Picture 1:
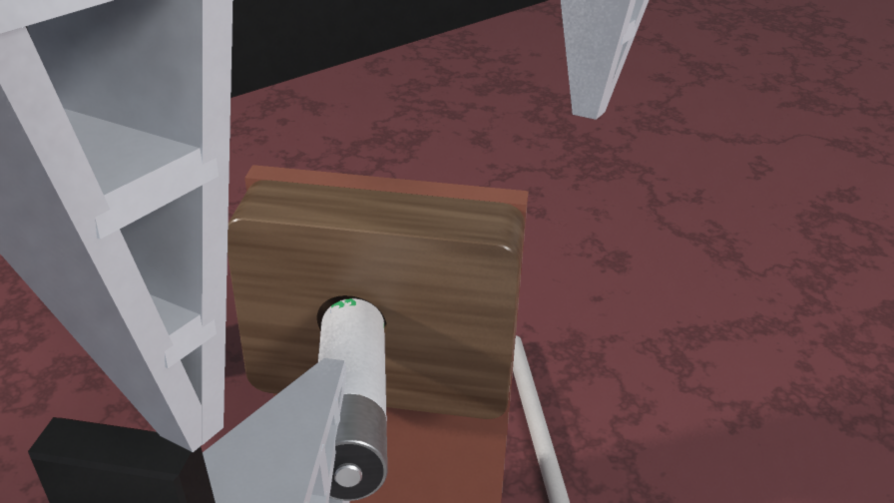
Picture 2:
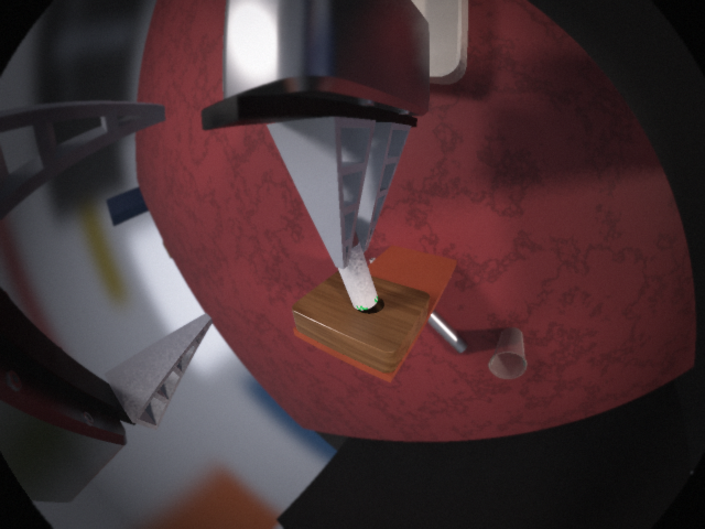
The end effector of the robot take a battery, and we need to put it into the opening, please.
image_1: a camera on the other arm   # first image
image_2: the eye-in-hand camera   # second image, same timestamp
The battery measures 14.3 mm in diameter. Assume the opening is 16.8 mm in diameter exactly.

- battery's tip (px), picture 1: [353, 324]
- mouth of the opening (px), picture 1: [351, 323]
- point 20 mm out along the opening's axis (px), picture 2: [369, 273]
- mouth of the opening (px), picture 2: [369, 304]
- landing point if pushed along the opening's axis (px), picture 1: [355, 316]

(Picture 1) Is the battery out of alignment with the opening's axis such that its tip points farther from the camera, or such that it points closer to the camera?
farther

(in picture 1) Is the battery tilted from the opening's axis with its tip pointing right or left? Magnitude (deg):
left, 9°

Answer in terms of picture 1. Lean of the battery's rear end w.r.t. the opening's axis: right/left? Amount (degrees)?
right, 9°
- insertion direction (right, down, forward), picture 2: [0.04, 0.87, 0.48]
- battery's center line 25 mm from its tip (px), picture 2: [351, 263]
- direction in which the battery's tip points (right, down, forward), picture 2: [0.30, 0.83, 0.47]
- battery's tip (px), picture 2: [365, 301]
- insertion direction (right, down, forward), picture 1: [0.14, -0.59, 0.80]

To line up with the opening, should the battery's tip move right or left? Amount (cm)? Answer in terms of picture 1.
0.0 cm
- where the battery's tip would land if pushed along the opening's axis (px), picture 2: [365, 305]
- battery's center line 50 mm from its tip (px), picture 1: [348, 472]

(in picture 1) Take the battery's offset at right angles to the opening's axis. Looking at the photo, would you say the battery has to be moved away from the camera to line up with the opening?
Yes
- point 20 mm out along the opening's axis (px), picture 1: [330, 383]

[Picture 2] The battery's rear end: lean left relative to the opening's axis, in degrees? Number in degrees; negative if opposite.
15
